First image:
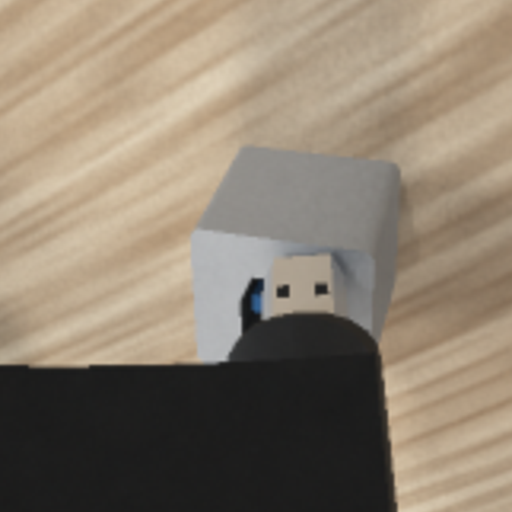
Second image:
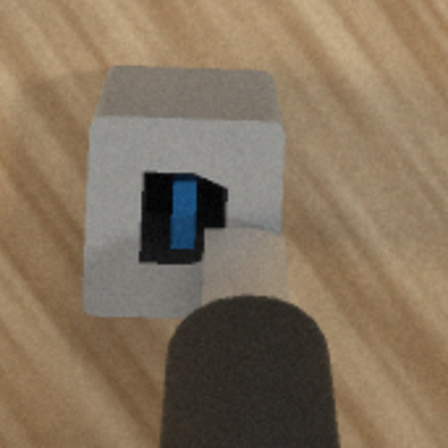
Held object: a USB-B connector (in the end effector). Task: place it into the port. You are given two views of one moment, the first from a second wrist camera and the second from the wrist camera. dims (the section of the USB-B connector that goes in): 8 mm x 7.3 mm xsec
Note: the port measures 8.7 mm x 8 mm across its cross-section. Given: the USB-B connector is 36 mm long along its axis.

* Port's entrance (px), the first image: [280, 311]
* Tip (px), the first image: [304, 284]
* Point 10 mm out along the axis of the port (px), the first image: [255, 372]
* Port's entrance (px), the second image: [183, 218]
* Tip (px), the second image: [246, 263]
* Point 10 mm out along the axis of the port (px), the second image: [181, 266]
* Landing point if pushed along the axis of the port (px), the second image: [245, 253]
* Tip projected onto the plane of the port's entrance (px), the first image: [310, 270]
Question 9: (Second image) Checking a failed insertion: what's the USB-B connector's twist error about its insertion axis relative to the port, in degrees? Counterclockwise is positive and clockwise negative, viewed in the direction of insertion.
5°
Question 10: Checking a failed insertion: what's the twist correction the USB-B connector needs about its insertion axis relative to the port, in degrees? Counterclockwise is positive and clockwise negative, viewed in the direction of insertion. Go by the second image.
-5°
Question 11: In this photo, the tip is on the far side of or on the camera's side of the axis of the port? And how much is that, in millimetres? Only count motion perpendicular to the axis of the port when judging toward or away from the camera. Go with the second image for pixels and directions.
Far side, 3.4 mm
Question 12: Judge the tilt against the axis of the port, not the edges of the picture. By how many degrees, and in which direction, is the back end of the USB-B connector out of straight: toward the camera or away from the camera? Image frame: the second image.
13°, away from the camera
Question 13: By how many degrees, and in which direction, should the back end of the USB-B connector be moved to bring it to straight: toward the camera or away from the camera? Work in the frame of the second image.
13°, toward the camera
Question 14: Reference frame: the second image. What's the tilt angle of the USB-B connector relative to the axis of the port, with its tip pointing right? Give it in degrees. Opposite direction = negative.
2
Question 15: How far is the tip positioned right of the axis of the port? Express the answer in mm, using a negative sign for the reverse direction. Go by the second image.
5.7
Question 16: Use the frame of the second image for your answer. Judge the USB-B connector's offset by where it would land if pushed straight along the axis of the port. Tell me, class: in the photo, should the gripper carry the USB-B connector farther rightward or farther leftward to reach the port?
It should carry it farther leftward.
